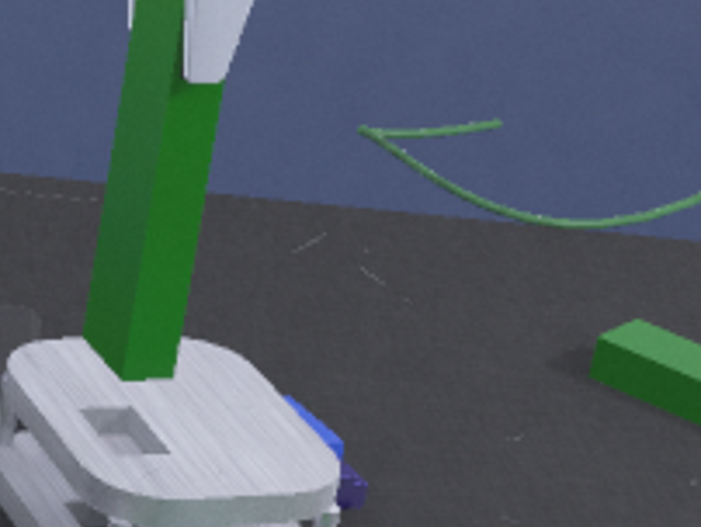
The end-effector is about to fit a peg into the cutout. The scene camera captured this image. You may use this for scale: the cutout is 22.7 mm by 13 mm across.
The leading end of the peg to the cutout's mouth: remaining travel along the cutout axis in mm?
15.5 mm
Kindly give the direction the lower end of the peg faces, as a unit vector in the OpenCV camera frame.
[-0.17, 0.93, 0.32]
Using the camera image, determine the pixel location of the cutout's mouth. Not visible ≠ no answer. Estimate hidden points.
[124, 430]
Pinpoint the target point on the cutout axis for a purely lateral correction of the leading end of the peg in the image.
[134, 365]
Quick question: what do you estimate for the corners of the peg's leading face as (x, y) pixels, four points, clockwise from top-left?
[81, 337], [133, 335], [173, 379], [121, 381]
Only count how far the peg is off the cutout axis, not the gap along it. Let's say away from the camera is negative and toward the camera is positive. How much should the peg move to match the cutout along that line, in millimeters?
+3.4 mm
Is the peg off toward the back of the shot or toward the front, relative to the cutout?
Toward the back
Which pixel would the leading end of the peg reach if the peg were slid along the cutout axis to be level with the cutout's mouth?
[116, 422]
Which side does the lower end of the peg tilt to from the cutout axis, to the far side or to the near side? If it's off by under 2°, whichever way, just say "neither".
neither
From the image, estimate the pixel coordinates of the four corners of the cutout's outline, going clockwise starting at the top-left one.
[77, 408], [132, 406], [171, 453], [115, 456]
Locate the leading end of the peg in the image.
[127, 358]
